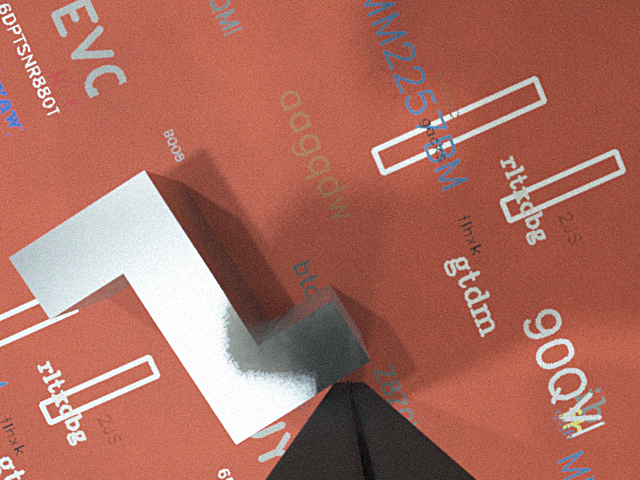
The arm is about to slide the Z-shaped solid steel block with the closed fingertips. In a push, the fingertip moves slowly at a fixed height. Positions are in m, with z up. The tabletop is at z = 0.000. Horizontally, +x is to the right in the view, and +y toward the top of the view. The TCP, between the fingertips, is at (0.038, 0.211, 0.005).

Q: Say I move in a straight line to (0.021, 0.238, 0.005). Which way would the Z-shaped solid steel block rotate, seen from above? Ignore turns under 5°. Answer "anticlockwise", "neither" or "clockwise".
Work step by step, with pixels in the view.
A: The push goes from (349, 405) to (297, 320).
In the view, it goes mostly up.
The center of mass is at (206, 299). Projected to the push's height, it's at (214, 294).
The push's line passes right of the center of mass.
Pushing up, right of the center of mass, turns it counterclockwise.
Answer: anticlockwise

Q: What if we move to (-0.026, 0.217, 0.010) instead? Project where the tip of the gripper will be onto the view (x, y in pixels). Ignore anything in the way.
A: (142, 393)

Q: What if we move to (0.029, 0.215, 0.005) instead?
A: (322, 390)
